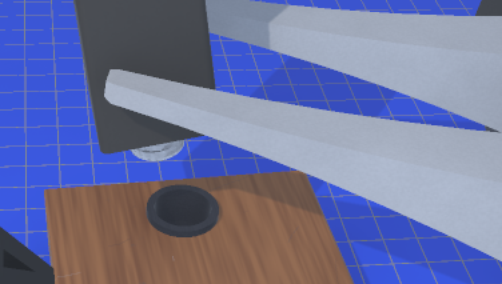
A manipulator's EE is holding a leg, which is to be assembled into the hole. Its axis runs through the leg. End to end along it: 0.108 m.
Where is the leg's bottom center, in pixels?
(157, 144)
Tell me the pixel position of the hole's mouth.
(182, 207)
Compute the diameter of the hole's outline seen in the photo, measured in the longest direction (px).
57 px
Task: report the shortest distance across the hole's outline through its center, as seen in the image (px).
36 px
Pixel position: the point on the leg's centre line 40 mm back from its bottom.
(138, 15)
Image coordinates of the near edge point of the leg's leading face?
(156, 161)
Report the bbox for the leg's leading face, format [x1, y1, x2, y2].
[132, 128, 182, 161]
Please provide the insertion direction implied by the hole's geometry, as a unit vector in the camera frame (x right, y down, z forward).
[-0.05, 0.68, 0.73]
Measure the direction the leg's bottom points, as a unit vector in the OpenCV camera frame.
[0.09, 0.65, 0.75]
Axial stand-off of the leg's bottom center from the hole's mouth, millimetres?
18.7 mm
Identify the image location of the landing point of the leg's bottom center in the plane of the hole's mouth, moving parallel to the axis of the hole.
(155, 196)
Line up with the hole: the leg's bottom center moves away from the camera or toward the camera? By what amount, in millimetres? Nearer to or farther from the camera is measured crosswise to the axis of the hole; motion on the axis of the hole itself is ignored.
Toward, 4.3 mm
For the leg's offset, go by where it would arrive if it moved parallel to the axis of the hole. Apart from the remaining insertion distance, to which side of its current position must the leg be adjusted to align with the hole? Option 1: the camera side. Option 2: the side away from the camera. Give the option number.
1
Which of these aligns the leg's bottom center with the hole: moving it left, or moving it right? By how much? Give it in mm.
Right, 8.2 mm
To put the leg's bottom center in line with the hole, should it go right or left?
Right
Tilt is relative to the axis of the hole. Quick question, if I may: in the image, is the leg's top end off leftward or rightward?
It is off 8° leftward.
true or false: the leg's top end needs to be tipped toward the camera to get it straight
false
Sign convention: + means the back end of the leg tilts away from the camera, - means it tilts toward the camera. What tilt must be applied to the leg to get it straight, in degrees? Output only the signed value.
+2
